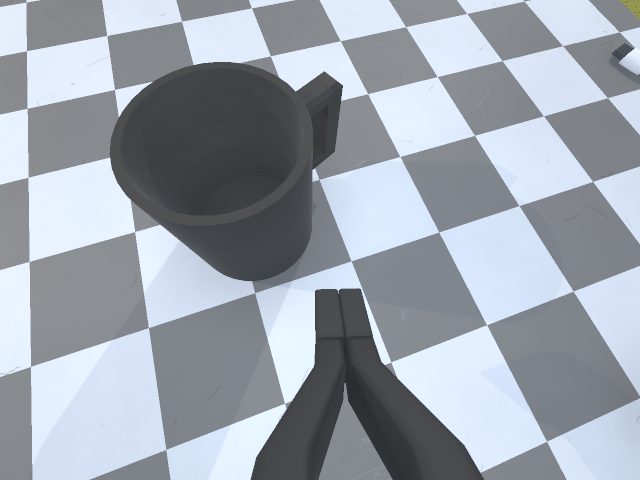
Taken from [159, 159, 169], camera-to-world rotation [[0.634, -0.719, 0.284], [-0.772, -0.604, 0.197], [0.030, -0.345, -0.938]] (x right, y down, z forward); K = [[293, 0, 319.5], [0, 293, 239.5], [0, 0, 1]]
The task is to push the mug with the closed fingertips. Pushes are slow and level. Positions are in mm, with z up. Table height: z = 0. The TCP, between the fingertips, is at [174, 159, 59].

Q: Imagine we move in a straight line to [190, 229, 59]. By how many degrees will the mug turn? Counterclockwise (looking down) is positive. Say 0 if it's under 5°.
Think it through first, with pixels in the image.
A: The push goes from [337, 312] to [231, 176].
In the image, it goes mostly up.
The center of mass is at [251, 189]. Projected to the push's height, it's at [241, 162].
The push's line passes left of the center of mass.
Pushing up, left of the center of mass, turns it clockwise.
Answer: -22

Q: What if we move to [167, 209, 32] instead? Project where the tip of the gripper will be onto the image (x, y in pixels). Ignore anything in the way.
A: [240, 261]

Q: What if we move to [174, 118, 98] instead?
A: [503, 416]
